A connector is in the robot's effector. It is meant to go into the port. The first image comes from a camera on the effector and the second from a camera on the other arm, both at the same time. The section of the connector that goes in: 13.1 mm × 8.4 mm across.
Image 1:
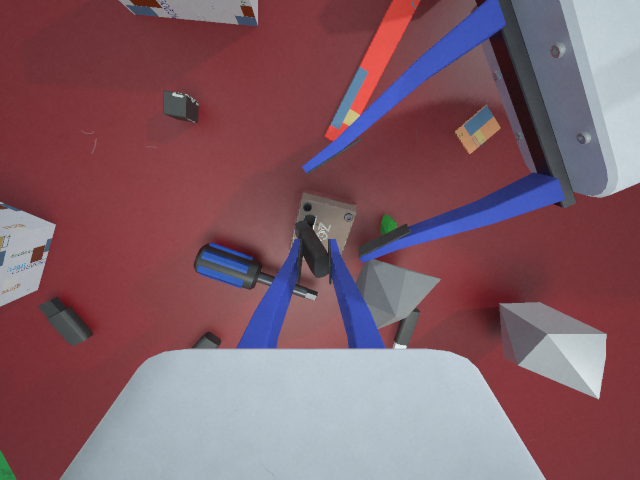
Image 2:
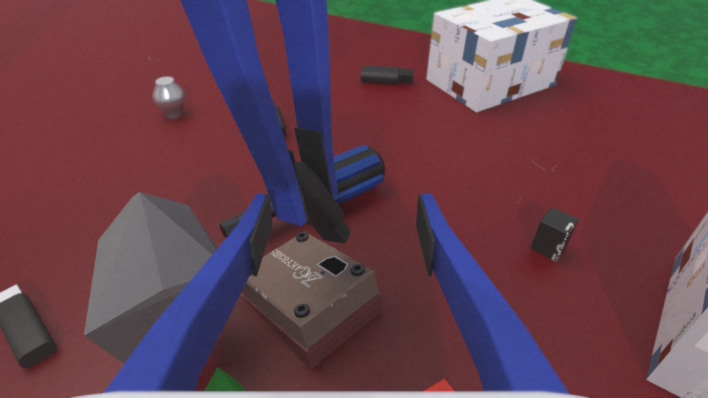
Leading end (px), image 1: (300, 228)
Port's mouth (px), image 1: (308, 222)
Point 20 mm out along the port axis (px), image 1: (307, 233)
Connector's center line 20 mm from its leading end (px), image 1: (308, 243)
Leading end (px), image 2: (338, 234)
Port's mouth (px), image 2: (333, 265)
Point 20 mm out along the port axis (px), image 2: (326, 232)
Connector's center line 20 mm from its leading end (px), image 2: (318, 209)
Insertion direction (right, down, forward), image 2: [0.16, 0.85, 0.51]
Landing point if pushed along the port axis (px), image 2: (343, 259)
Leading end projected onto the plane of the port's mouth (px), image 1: (301, 220)

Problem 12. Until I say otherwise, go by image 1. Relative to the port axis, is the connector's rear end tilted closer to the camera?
No

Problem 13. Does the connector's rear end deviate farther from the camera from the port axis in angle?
Yes

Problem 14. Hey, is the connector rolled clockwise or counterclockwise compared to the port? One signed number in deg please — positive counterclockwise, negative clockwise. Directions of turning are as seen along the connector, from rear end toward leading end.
15

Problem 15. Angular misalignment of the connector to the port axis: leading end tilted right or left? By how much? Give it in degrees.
21° left

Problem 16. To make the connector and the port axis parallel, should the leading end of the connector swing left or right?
Right

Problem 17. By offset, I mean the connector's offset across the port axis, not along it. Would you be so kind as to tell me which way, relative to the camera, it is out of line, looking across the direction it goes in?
Toward the camera

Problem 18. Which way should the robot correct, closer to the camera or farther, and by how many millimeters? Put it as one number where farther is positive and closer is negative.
+1.3 mm

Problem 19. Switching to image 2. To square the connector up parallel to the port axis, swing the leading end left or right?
Left
